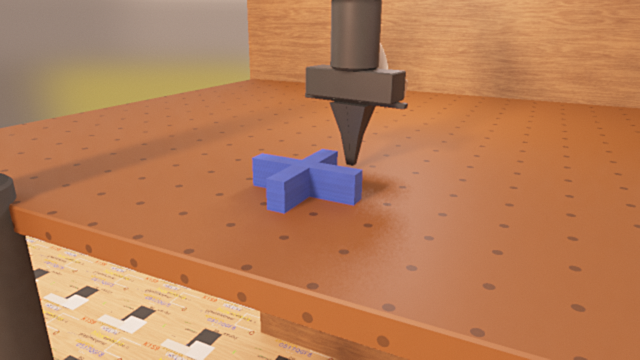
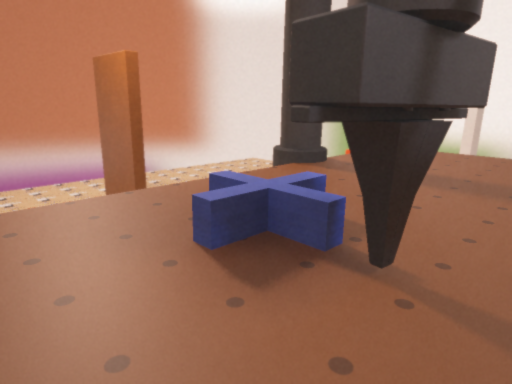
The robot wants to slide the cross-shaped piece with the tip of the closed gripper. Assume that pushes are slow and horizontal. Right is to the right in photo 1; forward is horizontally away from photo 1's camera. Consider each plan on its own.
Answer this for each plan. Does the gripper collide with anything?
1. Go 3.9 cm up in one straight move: No
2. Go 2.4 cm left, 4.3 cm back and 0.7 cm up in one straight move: Yes
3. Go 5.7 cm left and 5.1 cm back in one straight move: Yes
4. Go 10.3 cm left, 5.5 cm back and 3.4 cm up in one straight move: Yes
